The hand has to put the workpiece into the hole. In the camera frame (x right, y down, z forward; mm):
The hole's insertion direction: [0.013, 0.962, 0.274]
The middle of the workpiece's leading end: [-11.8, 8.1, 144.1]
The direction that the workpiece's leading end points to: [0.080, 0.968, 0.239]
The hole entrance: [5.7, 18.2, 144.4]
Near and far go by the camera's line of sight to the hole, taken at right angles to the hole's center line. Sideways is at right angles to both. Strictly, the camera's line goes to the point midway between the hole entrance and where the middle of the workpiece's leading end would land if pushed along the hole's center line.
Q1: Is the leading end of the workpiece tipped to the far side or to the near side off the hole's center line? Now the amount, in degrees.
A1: near side, 2°
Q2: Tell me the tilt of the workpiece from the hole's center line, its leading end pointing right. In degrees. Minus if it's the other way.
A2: +4
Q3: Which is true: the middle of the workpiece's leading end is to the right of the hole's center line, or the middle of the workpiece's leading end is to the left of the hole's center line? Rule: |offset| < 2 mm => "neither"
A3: left
